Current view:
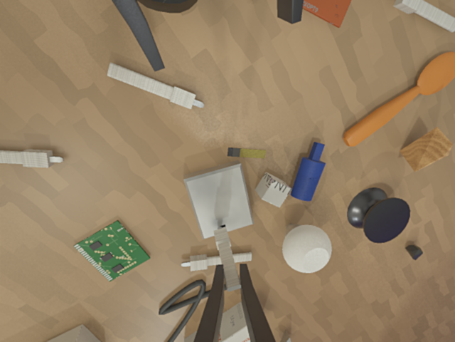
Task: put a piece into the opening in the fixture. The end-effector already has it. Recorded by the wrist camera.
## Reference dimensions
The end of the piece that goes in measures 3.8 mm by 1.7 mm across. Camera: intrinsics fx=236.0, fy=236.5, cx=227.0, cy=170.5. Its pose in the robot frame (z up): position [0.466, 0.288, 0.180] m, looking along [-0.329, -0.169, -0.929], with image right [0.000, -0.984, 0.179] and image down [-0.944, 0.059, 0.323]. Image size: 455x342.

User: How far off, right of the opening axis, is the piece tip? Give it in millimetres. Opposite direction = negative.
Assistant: -3.1
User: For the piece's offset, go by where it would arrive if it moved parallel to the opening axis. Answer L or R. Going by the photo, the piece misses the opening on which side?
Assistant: L
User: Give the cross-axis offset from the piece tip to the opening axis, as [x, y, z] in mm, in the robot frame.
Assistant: [0.6, -3.1, 0.0]
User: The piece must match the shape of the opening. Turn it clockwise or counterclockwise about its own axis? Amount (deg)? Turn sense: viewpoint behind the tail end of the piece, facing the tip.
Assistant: Unclear from this view: probably between 40 degrees clockwise and 20 degrees counterclockwise. I'd look again from closer, or from another side.
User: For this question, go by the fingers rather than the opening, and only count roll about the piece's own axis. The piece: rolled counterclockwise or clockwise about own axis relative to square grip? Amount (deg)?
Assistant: Can't tell exactly from this view: probably between 15 degrees clockwise and 45 degrees counterclockwise. A closer look or another angle would help.
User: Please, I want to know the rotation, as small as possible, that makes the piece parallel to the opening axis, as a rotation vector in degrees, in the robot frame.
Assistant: [1, -1, 0]
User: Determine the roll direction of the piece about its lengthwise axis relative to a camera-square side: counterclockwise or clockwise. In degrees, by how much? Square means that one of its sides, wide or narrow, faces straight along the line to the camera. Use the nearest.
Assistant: Can't tell exactly from this view: probably between 25 degrees clockwise and 35 degrees counterclockwise. I'd look again from closer, or from another side.
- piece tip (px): (219, 227)
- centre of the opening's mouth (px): (222, 226)
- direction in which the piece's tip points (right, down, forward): [-0.16, -0.32, 0.93]
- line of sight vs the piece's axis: 33 degrees
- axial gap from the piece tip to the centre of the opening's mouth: 0.3 mm
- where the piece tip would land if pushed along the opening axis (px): (219, 227)
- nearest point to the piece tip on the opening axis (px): (223, 226)
